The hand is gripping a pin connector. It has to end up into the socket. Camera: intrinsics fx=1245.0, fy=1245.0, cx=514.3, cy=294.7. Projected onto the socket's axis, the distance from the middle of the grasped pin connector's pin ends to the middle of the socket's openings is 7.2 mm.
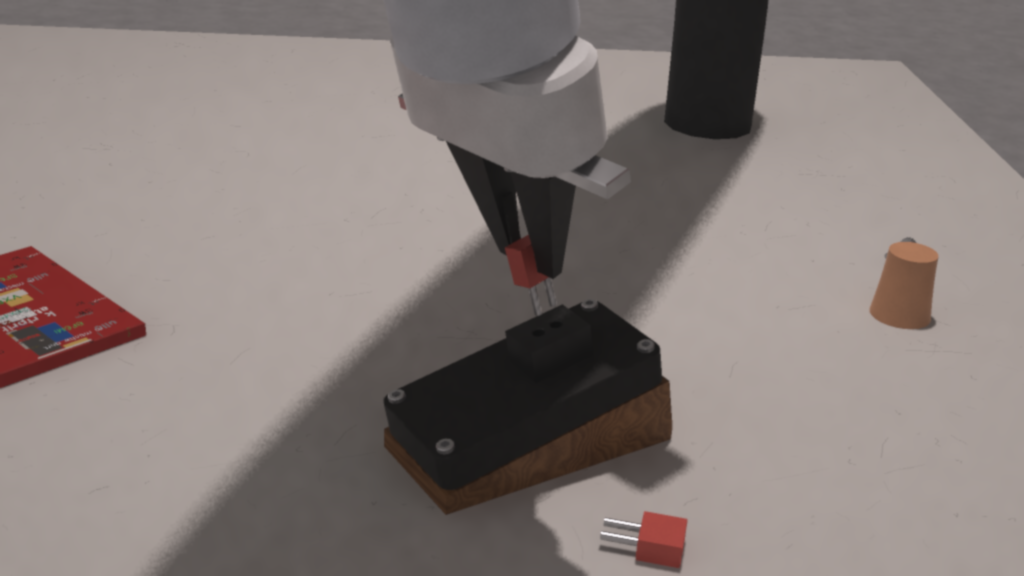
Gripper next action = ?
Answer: Tilt the pin connector's rear end 6 deg to the right and 10 deg nearer to the camera, pivoting on its leading end. Twist it 12 deg clockwise, as seen from its rear end. Shift the pin connector 2.2 mm nearer to the camera. Then guide it straight in.
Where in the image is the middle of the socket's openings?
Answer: (547, 327)
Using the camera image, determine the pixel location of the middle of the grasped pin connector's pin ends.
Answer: (545, 309)
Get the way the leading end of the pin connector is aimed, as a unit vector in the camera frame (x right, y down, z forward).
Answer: [0.23, 0.89, 0.40]
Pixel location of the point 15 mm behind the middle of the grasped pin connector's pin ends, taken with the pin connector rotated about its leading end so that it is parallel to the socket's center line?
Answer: (541, 276)
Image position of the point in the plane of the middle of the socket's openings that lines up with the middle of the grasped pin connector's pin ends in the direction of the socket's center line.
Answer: (547, 324)
